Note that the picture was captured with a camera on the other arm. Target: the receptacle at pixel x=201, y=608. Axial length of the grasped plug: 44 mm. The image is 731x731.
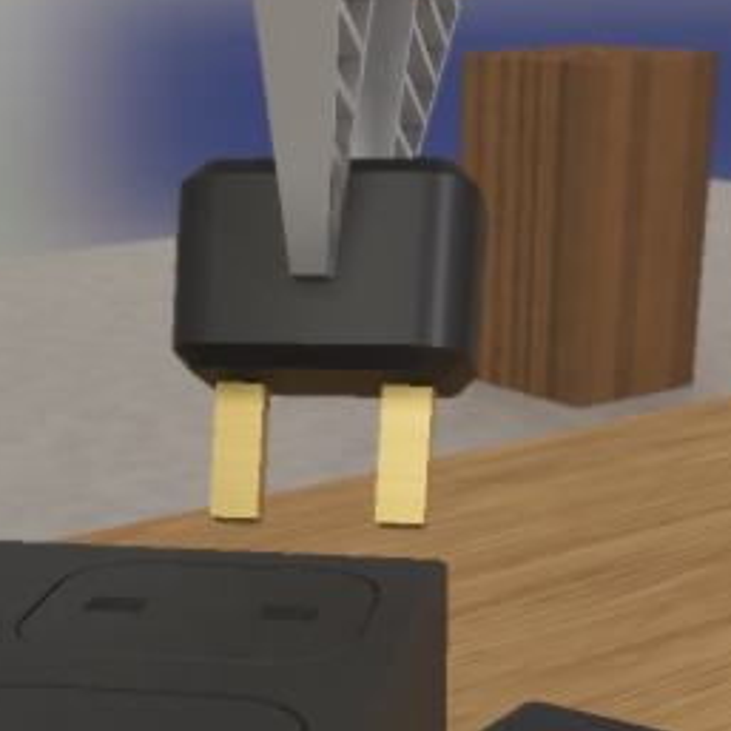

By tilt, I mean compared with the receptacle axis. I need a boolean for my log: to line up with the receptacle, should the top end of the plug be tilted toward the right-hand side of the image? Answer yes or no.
no
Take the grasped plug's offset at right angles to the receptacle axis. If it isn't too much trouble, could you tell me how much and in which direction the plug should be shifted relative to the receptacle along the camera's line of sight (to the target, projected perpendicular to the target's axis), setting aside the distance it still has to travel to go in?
17.3 mm toward the camera
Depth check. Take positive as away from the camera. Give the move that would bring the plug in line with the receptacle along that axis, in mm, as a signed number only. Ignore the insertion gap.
-17.3
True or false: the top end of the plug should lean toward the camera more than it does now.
True
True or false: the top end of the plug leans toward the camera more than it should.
False
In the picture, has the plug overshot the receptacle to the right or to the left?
It has overshot to the right.
